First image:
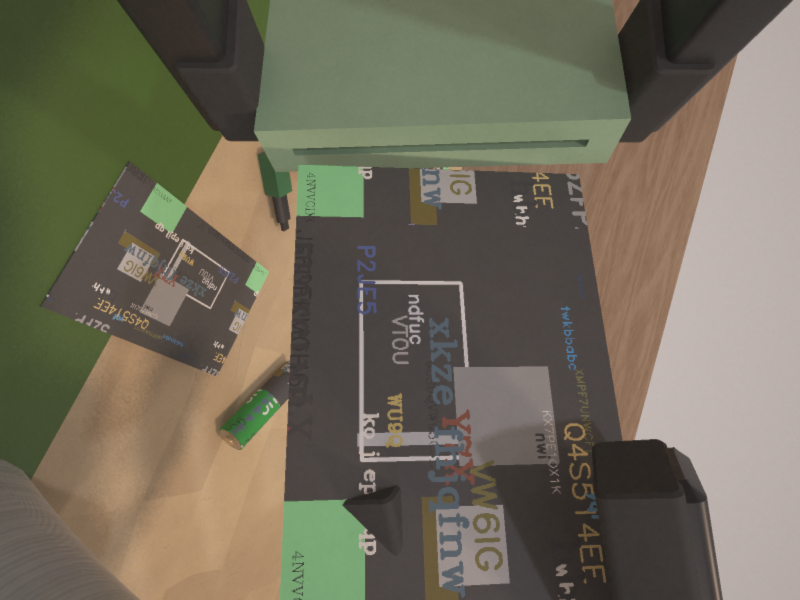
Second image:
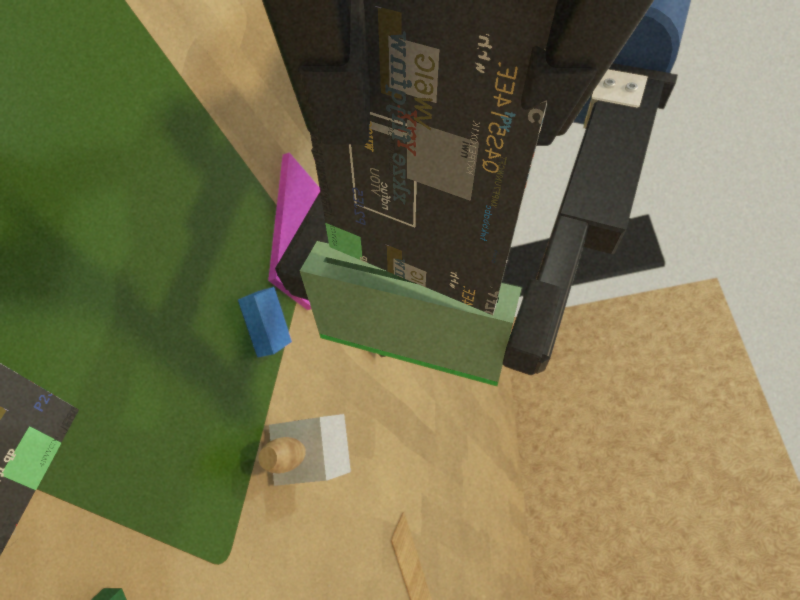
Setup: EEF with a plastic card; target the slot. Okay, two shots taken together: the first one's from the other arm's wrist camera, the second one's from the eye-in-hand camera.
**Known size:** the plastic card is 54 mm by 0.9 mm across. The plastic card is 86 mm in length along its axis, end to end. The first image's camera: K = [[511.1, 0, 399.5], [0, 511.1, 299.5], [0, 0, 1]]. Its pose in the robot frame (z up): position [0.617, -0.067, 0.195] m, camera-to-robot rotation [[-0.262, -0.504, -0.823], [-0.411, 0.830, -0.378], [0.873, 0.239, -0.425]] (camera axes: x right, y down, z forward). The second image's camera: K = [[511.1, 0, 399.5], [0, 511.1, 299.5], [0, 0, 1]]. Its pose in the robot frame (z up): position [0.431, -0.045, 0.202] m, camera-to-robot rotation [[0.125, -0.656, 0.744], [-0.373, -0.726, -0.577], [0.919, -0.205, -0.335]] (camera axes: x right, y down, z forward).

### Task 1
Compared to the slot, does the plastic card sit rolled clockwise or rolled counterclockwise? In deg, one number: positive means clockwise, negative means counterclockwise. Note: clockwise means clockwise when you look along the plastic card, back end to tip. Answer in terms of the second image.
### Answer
+10
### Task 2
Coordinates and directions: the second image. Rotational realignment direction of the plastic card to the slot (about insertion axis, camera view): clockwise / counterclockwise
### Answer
counterclockwise
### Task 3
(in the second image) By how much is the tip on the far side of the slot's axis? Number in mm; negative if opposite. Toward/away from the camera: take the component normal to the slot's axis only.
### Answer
-2.7
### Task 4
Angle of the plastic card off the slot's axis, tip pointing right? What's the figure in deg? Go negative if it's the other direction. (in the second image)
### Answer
-2
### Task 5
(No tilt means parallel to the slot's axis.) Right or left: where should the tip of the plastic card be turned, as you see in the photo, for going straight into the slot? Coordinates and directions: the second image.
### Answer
right
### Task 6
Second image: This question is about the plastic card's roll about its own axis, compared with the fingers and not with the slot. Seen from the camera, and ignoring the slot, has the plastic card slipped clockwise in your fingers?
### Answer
Yes
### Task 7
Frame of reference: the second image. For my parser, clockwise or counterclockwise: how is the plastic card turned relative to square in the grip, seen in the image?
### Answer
clockwise
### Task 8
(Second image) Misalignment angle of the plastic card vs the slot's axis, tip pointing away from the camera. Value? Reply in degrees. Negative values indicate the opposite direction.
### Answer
+1
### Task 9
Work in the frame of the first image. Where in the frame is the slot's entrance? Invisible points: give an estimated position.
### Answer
(437, 147)
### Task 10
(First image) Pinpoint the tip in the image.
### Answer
(442, 170)
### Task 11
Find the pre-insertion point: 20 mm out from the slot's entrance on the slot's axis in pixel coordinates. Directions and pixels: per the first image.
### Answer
(439, 244)
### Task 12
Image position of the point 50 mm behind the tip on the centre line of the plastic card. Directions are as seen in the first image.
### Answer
(459, 441)
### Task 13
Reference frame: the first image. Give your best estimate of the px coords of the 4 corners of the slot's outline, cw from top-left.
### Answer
(292, 148), (588, 139), (585, 146), (295, 155)
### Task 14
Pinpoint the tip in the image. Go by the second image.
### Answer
(407, 278)
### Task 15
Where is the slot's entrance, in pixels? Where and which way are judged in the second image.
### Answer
(407, 279)
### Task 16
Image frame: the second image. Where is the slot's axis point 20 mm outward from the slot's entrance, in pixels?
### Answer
(405, 232)
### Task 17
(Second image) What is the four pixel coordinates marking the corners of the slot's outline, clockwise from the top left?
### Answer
(326, 256), (498, 297), (497, 303), (323, 262)
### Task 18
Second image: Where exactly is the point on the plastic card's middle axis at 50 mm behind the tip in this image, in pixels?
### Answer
(409, 134)
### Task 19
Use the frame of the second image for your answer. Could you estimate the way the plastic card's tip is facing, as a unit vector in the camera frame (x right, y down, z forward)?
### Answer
[0.00, 0.59, 0.81]
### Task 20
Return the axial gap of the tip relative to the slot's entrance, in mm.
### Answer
3.3 mm
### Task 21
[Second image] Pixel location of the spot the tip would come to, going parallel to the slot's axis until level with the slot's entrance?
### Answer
(408, 285)
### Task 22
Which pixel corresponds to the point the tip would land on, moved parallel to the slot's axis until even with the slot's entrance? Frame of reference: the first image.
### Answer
(442, 155)
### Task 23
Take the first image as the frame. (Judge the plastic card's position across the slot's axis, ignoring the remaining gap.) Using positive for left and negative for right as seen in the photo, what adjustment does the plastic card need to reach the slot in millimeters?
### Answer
+0.8 mm
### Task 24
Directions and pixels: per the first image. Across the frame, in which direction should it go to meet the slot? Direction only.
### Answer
left
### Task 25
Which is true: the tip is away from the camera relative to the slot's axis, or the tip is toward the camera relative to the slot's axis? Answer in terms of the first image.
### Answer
away
